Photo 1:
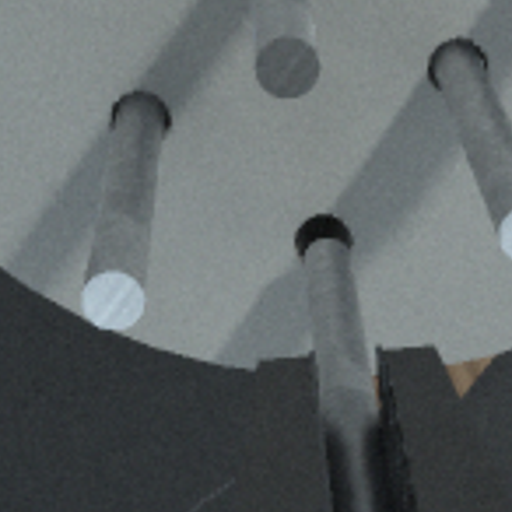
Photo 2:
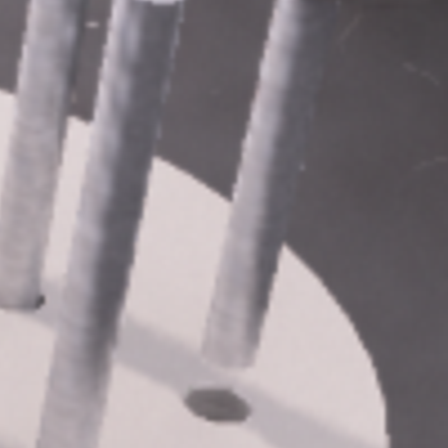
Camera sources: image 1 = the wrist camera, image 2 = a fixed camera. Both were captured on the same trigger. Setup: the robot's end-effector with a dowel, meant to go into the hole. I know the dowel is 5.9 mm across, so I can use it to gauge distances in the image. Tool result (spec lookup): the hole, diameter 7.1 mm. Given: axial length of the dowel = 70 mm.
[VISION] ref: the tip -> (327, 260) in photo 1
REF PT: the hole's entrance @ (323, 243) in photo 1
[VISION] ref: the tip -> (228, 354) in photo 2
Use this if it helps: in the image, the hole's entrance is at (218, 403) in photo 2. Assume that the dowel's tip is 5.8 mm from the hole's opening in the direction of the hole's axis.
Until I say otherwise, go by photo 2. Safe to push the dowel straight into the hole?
Yes. It's lined up and straight, so push it straight in.
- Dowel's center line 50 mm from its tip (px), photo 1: (357, 474)
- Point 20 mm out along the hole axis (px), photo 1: (332, 311)
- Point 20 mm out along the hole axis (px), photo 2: (256, 233)
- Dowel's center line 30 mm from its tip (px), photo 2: (288, 86)
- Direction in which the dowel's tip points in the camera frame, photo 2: [-0.17, 0.77, 0.61]
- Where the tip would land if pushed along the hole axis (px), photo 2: (217, 402)
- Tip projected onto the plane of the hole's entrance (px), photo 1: (325, 242)
